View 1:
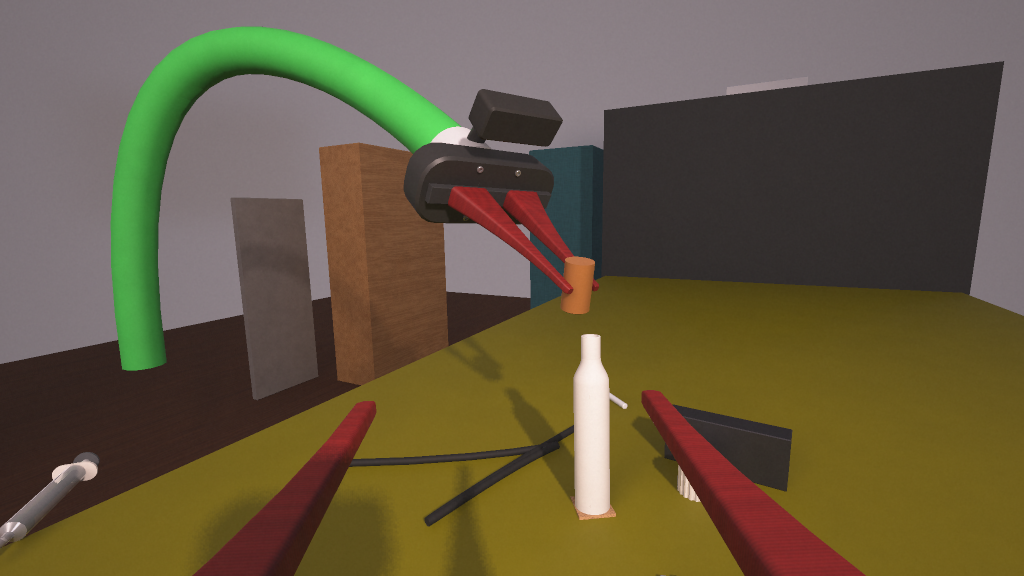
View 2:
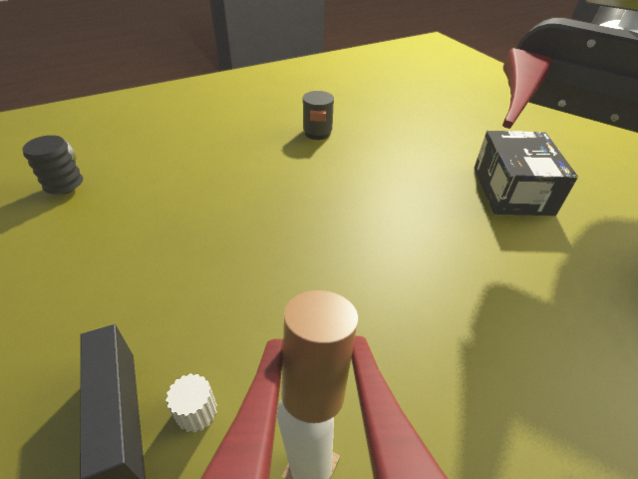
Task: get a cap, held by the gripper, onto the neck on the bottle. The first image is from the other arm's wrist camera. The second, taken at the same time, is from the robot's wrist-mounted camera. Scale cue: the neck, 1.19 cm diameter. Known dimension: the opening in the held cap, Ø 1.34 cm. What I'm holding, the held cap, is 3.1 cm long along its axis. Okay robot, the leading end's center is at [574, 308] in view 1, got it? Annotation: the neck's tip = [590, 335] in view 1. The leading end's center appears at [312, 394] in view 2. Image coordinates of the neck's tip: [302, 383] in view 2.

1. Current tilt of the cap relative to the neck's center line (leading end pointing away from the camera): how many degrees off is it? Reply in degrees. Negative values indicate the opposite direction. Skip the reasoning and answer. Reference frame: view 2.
-15

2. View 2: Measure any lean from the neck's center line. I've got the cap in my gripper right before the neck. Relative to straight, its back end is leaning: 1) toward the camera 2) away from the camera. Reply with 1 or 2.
2
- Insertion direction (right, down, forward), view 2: [0.01, 0.66, 0.75]

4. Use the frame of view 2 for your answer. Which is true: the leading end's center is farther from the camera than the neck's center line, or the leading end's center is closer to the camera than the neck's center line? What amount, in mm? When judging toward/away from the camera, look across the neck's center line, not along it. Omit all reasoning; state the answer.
Closer, 10.3 mm
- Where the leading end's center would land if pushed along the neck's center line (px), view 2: [314, 414]
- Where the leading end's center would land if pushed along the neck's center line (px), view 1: [575, 334]

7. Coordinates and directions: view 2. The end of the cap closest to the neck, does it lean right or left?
It leans left.

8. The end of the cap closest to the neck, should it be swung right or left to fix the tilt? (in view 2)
It should be swung right.
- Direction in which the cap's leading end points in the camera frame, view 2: [-0.07, 0.84, 0.54]
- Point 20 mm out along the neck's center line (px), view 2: [299, 356]
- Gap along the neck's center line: 16.2 mm
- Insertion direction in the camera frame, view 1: [0.02, 1.00, 0.09]
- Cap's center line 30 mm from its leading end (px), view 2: [320, 318]
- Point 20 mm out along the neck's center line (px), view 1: [590, 303]

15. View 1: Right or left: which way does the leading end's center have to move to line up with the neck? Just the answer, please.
Right

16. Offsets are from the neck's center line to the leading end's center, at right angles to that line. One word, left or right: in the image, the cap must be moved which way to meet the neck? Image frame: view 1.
right
